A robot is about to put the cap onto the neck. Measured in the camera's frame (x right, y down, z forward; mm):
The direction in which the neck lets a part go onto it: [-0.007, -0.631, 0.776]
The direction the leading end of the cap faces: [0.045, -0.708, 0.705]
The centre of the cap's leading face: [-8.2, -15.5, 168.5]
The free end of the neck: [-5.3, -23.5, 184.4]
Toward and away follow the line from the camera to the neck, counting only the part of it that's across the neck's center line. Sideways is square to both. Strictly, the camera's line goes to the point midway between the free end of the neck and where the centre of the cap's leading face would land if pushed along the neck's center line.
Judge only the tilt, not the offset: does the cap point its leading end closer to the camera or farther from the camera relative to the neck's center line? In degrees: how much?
6.2° closer

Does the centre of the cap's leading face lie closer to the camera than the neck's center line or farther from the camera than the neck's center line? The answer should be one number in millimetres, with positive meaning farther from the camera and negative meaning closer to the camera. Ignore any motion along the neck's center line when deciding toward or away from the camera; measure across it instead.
-3.6

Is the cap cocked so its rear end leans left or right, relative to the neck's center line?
left

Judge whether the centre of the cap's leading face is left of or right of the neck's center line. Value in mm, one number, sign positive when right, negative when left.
-3.2
